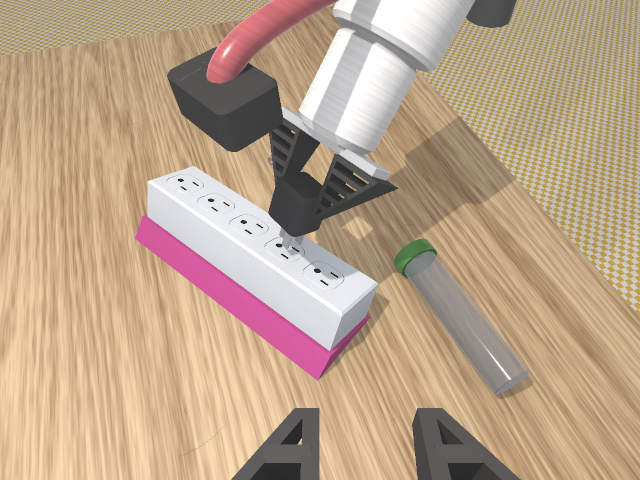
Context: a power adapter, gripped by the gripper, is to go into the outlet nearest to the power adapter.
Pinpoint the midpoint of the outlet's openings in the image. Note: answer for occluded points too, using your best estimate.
(284, 249)
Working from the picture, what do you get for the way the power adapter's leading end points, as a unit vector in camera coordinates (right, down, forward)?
[-0.29, 0.75, 0.60]
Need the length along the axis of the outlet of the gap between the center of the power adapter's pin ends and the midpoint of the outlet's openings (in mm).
8.2
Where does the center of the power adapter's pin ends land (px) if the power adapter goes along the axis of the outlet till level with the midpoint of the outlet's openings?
(285, 249)
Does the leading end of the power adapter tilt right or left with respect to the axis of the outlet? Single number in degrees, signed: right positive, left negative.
-4
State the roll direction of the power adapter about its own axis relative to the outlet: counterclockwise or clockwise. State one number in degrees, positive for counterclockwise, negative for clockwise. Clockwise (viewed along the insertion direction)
-10
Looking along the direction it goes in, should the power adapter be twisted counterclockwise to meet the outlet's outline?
Yes.
